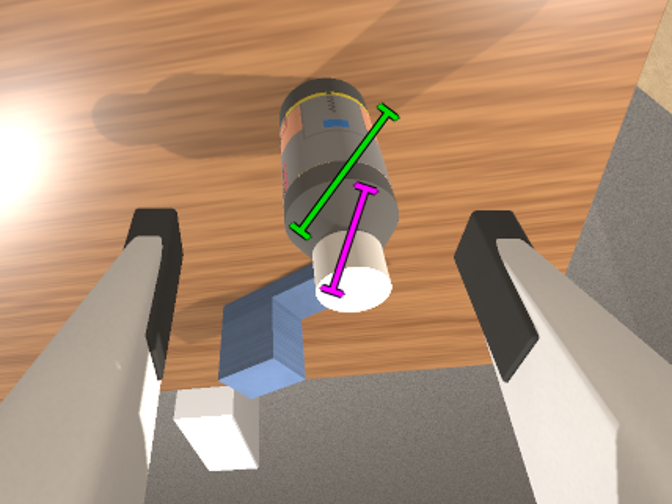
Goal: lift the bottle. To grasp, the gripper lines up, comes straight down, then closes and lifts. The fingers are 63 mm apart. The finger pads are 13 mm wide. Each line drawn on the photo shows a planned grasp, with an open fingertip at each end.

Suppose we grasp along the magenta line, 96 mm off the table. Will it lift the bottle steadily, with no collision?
Yes
